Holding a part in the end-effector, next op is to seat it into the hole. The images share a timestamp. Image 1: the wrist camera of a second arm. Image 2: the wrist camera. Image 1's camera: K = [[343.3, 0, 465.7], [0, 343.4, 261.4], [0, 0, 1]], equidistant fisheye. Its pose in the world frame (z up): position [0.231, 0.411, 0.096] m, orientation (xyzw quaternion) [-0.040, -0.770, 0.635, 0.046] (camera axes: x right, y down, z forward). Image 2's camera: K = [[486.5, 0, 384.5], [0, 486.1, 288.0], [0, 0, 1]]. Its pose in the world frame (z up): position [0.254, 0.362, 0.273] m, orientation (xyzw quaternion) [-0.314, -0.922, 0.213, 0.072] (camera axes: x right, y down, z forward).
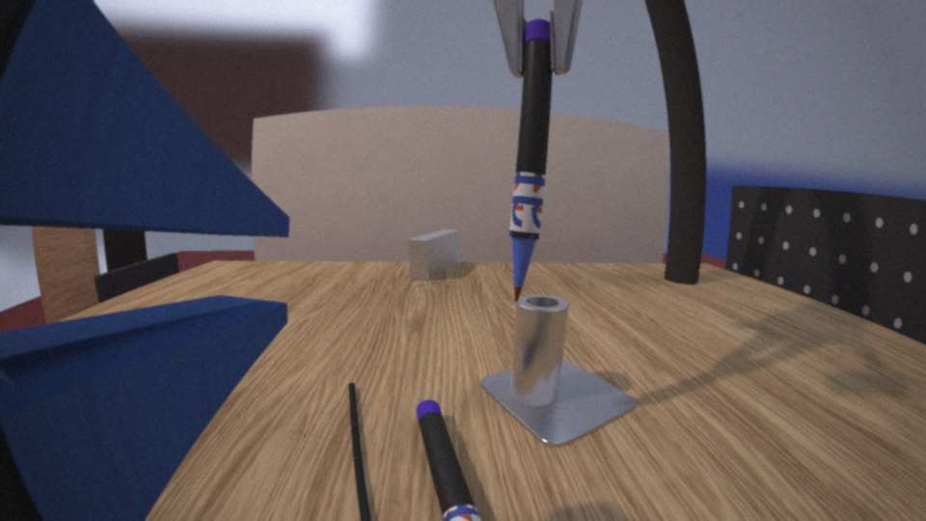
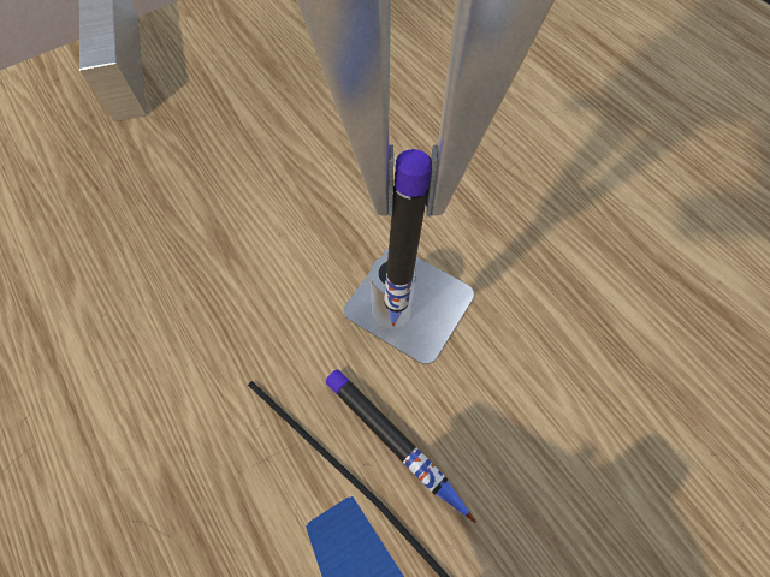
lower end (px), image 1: (516, 301)
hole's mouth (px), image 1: (542, 301)
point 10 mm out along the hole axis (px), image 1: (544, 280)
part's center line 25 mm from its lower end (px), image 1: (524, 232)
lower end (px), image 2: (393, 325)
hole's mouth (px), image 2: (393, 273)
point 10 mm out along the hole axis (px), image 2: (393, 263)
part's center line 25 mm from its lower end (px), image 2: (396, 299)
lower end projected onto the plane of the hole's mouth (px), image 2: (393, 331)
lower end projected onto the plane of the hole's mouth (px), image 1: (514, 324)
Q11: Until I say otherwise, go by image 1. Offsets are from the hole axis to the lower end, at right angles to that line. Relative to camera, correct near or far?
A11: Far
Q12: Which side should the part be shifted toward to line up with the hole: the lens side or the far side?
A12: the far side
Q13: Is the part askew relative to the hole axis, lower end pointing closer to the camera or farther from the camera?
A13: closer
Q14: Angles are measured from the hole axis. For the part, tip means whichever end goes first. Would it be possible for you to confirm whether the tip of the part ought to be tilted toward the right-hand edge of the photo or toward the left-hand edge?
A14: It ought to be tilted toward the right-hand edge.
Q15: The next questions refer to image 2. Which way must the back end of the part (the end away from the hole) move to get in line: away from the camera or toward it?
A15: Toward it
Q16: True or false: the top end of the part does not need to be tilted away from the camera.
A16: True
